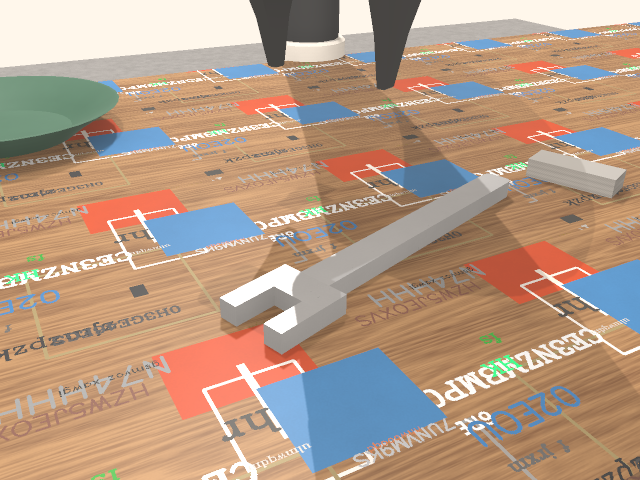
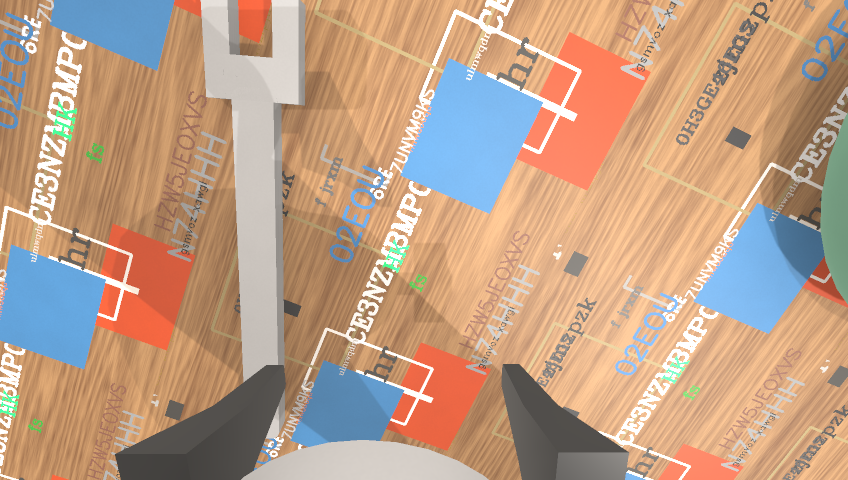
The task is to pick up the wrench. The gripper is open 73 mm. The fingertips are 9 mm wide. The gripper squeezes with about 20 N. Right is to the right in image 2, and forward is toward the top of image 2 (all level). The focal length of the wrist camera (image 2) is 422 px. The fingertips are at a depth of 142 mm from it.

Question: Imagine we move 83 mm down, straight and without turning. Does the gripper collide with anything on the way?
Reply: Yes

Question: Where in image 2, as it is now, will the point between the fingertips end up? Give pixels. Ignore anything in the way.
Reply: [404, 283]

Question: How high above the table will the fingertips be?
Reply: -5 mm

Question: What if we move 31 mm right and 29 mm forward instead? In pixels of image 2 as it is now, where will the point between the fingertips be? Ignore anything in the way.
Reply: [488, 295]

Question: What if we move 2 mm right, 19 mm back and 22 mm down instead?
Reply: [404, 384]

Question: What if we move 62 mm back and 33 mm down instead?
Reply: [400, 453]

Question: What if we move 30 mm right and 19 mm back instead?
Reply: [481, 422]
